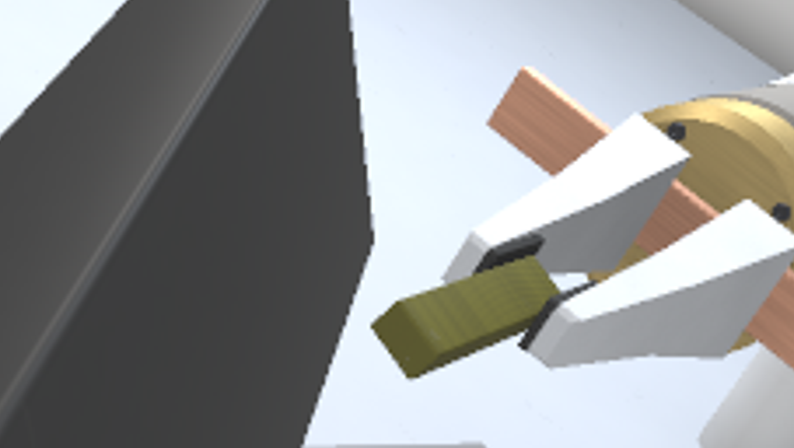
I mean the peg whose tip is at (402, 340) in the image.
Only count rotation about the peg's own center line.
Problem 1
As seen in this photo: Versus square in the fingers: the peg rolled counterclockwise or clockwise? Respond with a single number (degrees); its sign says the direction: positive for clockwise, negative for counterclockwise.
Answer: 14.8
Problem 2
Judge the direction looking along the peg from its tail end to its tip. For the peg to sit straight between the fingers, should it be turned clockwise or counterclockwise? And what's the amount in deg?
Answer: 14.8 deg clockwise
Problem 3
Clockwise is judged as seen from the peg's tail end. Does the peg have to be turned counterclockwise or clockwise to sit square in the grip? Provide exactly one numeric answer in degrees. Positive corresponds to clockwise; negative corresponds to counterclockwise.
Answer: 14.8
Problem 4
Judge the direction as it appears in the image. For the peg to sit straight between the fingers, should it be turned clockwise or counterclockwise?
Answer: counterclockwise
